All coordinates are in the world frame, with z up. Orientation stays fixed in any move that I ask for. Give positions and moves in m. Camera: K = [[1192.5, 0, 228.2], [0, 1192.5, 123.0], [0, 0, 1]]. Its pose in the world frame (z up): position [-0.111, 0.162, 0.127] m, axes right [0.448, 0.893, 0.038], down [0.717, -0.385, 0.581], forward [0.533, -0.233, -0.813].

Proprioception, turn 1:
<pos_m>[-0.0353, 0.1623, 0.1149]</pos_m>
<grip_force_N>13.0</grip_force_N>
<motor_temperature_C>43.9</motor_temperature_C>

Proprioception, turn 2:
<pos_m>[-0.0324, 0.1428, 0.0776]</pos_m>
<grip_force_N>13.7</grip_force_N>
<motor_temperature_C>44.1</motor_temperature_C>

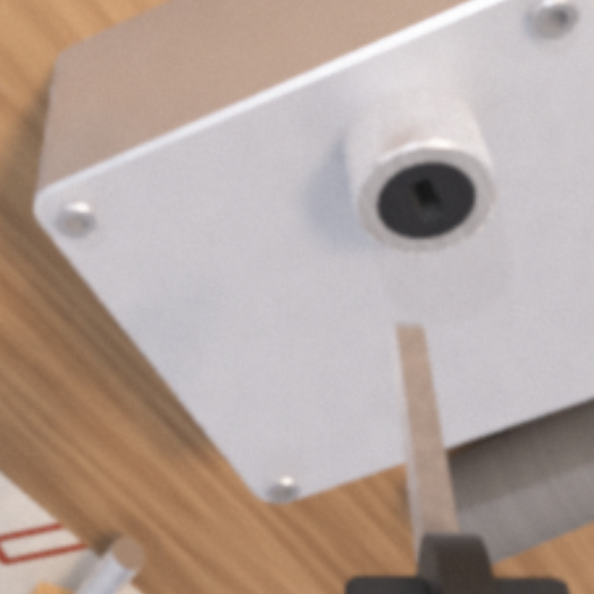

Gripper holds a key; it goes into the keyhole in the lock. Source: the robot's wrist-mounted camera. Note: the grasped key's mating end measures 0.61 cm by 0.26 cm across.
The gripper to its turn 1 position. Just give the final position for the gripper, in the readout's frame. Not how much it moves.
[-0.0353, 0.1623, 0.1149]
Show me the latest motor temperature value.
44.1 C
